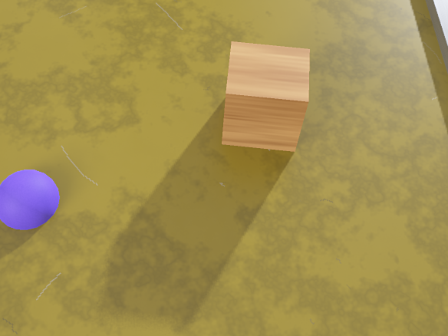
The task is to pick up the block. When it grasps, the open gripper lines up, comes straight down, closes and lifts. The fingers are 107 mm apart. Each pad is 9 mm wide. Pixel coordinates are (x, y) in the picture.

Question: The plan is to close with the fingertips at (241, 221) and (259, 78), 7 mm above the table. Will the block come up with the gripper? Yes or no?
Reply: Yes
